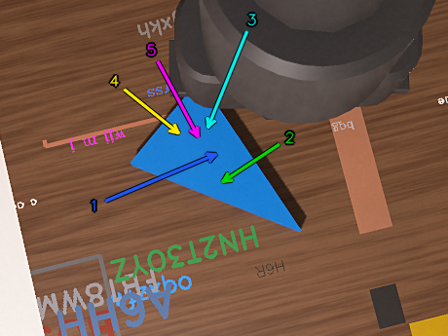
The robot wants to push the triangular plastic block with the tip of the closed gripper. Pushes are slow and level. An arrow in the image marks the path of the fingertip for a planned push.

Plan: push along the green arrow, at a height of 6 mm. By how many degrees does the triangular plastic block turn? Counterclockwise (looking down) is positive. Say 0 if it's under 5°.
-29
